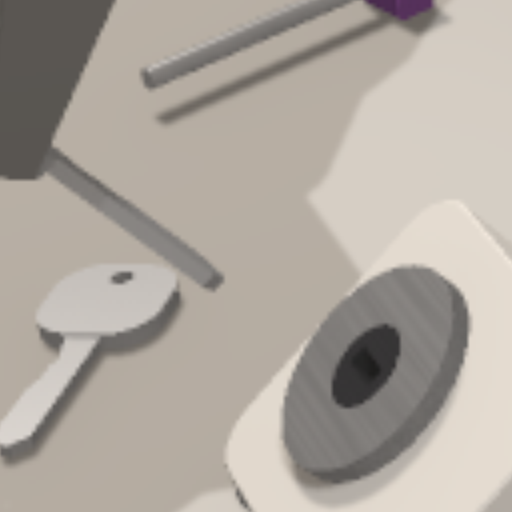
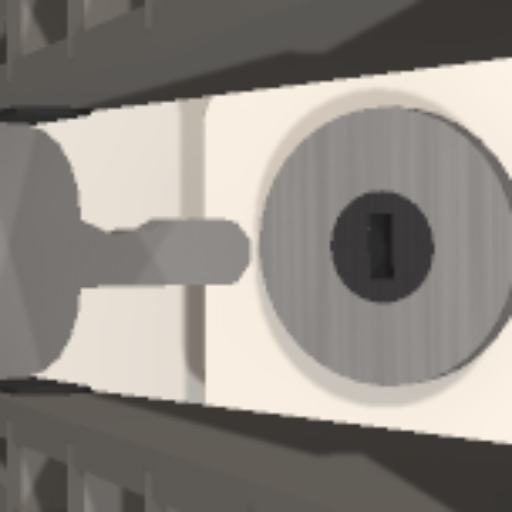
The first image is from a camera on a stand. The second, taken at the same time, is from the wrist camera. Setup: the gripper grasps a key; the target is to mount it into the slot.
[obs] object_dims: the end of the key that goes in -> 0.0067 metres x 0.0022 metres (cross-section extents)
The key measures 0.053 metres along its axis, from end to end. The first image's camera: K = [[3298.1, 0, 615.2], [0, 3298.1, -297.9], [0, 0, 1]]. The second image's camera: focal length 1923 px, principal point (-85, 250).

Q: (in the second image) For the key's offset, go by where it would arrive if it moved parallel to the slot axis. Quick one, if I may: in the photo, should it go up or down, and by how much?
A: Down, 0.8 mm

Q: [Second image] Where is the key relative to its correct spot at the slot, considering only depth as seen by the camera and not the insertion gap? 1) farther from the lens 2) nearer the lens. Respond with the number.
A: 1

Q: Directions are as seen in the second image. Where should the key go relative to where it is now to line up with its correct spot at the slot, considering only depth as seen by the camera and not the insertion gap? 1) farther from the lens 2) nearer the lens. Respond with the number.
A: 2

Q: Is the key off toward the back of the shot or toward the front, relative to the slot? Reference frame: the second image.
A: Toward the back

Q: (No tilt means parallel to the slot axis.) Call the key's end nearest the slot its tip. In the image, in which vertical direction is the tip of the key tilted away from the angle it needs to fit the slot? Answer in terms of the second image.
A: Down
